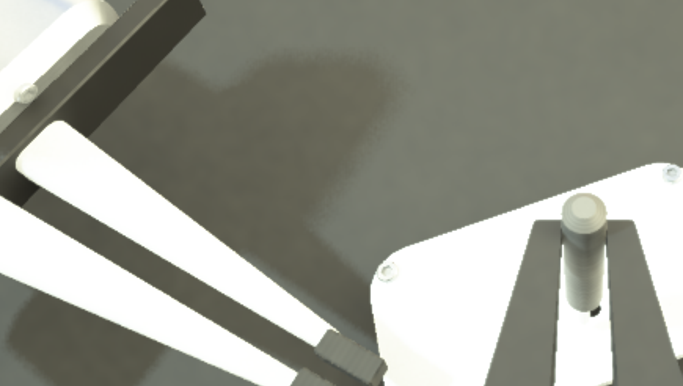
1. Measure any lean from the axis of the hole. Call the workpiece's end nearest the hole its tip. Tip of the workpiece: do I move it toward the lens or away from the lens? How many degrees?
Toward the lens, 2°

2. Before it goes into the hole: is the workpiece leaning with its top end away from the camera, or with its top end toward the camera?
toward

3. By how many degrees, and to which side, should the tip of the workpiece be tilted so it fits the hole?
6° to the right

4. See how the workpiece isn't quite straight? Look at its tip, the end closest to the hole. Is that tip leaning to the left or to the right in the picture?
Left

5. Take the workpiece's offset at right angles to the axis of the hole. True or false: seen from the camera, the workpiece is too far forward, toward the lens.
True

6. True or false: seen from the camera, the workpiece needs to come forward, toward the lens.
False

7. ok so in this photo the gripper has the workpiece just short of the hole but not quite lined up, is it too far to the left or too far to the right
too far to the left

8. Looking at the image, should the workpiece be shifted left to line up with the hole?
No

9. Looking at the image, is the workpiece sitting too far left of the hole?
Yes
